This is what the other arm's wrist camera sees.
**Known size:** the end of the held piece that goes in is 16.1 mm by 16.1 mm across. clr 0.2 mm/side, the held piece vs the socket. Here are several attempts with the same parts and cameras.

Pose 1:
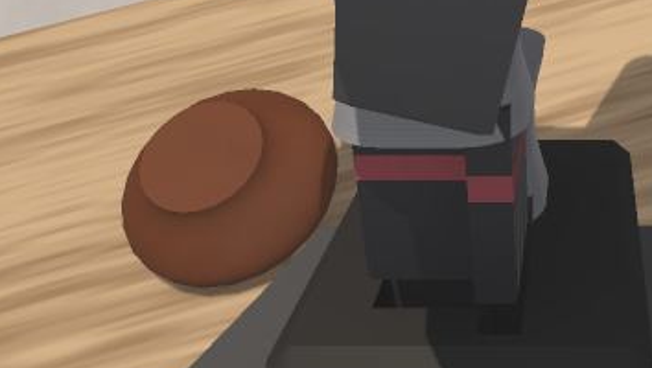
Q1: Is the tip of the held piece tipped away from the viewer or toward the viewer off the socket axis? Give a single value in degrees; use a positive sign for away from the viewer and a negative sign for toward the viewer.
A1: 0
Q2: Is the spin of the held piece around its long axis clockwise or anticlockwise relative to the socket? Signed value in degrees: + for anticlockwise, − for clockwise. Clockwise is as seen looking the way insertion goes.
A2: 0
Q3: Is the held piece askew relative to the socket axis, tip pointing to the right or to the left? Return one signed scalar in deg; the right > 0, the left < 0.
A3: 0

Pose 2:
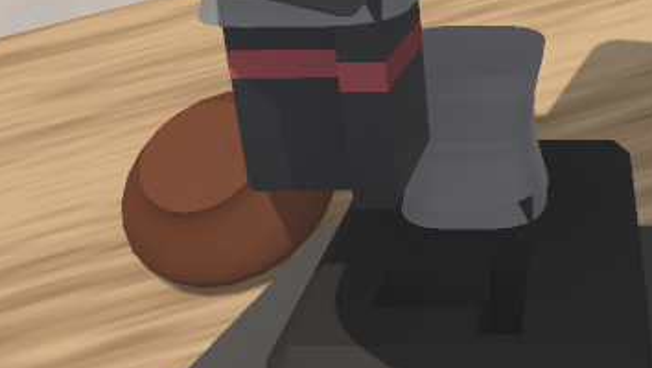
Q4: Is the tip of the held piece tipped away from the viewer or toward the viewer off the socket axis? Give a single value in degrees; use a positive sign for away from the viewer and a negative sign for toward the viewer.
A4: -3
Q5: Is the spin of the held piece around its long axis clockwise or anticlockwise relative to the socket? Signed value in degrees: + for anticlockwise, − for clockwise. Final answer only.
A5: 0

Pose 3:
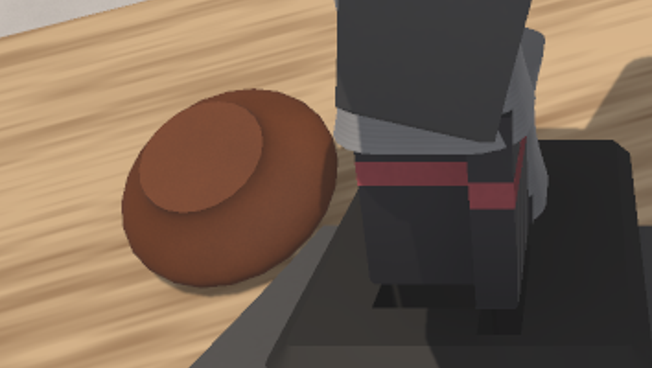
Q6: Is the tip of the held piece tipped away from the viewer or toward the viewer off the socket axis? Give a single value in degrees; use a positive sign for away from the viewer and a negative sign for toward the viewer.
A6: 0
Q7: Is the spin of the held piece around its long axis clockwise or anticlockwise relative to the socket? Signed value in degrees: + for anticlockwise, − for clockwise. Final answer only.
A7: 0
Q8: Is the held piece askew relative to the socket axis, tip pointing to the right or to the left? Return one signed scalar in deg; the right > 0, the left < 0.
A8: 0

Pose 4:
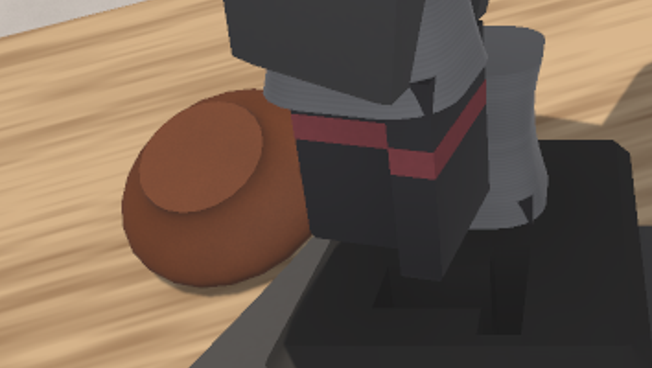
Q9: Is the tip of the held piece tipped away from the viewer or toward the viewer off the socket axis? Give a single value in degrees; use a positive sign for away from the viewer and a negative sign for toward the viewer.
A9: 3
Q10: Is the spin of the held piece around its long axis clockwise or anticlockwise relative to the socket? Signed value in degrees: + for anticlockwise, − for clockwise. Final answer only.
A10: -10
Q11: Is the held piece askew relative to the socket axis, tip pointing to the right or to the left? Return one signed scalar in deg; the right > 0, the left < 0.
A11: 0

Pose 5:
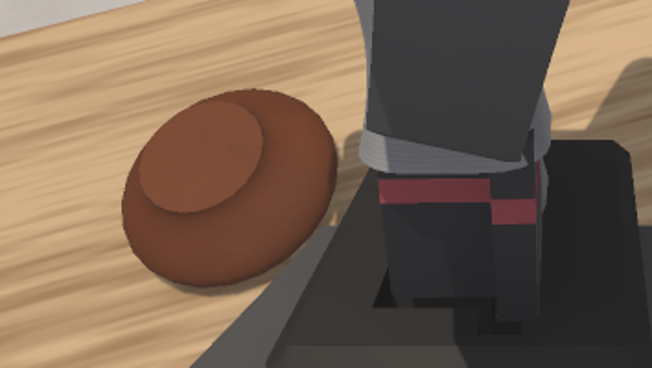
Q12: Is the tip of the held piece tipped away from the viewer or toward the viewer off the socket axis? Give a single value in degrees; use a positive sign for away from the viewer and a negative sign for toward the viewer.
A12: 0
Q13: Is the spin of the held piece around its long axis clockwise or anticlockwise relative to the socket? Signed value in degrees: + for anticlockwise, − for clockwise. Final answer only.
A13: 1
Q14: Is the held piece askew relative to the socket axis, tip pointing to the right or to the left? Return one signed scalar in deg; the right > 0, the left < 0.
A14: 0

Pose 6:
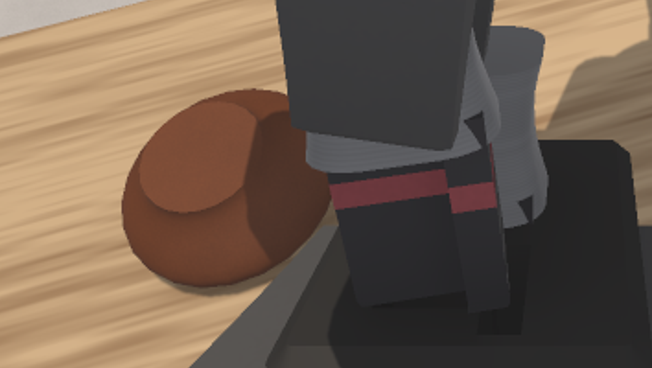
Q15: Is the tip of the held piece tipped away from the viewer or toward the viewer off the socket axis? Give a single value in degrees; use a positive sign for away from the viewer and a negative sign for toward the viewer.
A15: -2
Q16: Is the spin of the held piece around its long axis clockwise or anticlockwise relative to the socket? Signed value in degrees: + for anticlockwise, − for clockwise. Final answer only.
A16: 8
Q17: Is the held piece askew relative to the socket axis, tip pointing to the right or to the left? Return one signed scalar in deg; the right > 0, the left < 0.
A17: 5

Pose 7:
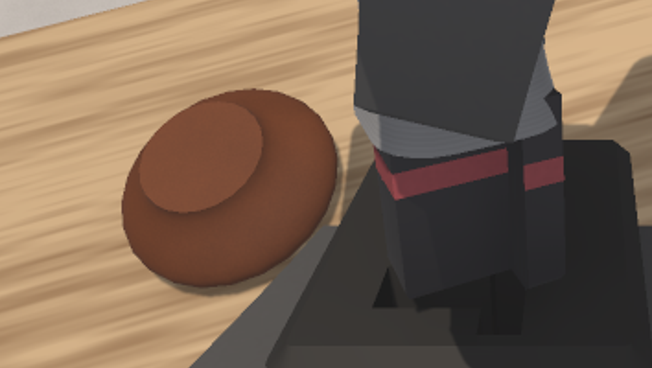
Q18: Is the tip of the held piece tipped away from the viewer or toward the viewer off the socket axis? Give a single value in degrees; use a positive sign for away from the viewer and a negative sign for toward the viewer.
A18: 0
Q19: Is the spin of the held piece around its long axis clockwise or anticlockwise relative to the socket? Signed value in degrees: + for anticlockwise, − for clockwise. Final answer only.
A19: 27
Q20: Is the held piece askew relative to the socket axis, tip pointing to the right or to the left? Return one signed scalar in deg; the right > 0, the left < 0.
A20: 1
